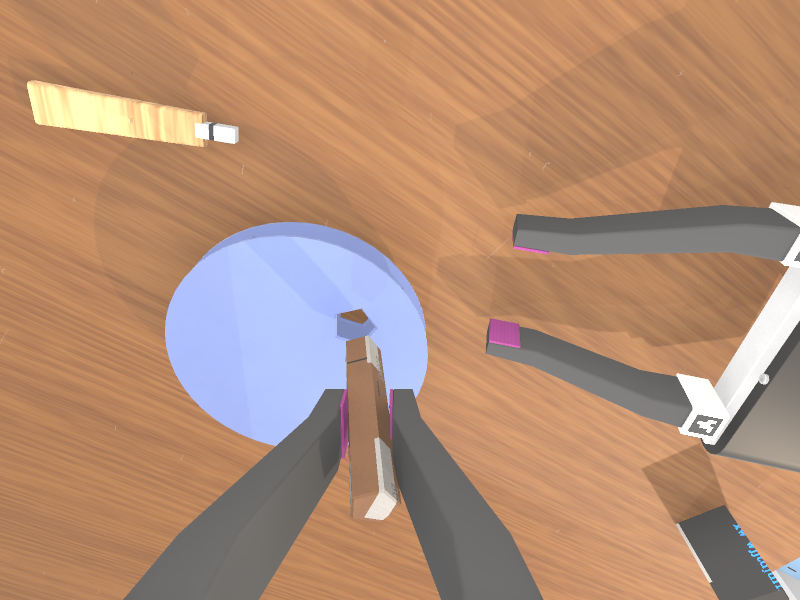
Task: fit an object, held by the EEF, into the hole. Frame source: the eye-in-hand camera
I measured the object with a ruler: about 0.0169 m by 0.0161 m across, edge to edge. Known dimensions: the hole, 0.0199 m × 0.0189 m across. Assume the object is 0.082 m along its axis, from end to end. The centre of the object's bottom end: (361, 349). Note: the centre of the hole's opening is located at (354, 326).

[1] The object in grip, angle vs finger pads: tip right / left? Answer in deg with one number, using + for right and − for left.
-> -7
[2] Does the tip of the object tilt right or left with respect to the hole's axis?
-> Left
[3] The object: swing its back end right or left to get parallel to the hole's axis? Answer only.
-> Left
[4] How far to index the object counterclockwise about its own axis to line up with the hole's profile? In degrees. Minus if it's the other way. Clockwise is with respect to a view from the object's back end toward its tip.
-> 1
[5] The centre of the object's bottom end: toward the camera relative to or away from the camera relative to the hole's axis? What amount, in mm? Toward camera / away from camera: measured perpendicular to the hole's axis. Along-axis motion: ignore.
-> Away, 3.7 mm
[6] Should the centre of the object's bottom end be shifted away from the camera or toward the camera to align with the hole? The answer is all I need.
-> Toward
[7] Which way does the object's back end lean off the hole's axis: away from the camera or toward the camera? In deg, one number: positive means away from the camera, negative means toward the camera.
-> 1
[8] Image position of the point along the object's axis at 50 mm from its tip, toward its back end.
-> (367, 431)
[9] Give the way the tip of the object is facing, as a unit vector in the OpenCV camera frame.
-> [-0.11, -0.54, 0.83]
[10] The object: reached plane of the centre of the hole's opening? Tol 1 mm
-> No
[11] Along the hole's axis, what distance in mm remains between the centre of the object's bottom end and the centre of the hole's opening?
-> 12.4 mm
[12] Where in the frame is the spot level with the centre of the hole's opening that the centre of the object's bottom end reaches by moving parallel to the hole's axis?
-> (363, 334)
